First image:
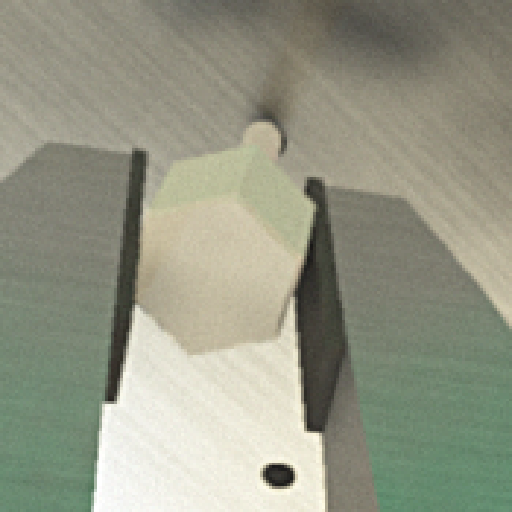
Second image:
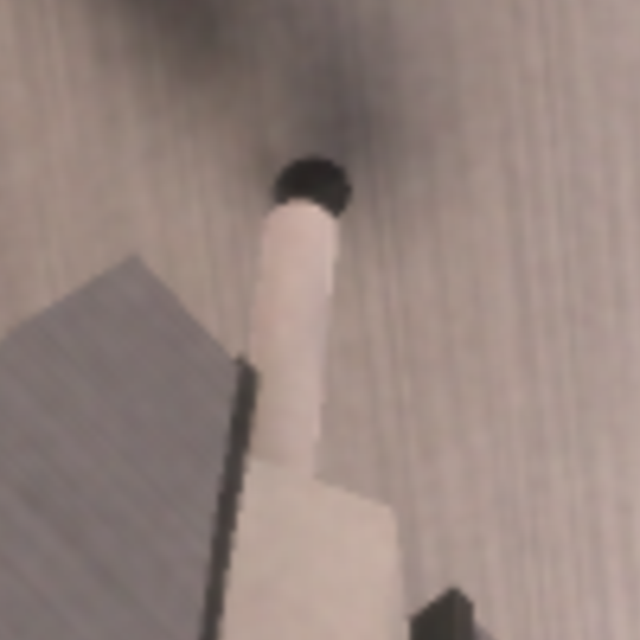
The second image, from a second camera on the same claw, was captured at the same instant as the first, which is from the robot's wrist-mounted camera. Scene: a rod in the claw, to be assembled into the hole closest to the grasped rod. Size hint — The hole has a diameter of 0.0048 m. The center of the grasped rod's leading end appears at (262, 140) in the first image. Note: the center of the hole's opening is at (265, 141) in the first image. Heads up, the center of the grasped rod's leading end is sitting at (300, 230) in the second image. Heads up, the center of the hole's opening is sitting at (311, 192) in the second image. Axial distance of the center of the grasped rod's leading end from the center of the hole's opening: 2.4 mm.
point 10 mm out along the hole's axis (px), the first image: (254, 182)
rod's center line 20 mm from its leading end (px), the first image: (242, 196)
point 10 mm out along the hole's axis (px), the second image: (323, 282)
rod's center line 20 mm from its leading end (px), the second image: (274, 468)
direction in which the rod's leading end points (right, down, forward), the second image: [0.02, -0.45, 0.89]
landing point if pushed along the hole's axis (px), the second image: (298, 209)
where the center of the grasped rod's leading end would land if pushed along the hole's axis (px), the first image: (265, 130)
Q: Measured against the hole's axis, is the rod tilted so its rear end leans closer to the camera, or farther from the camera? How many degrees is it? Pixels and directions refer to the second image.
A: 6° farther
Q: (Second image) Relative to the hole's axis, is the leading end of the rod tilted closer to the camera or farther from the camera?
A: closer
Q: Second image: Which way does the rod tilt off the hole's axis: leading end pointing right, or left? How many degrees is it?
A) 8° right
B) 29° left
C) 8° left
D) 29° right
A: A
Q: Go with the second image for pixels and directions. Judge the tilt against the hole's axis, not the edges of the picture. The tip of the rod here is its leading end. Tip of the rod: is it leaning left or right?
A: Right.
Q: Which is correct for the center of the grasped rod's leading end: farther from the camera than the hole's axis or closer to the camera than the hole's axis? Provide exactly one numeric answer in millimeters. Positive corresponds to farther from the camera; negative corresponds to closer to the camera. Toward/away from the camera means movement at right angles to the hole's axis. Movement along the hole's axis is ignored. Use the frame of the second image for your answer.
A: 1
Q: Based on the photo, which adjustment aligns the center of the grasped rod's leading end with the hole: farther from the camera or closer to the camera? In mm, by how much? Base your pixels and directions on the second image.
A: 1 mm closer
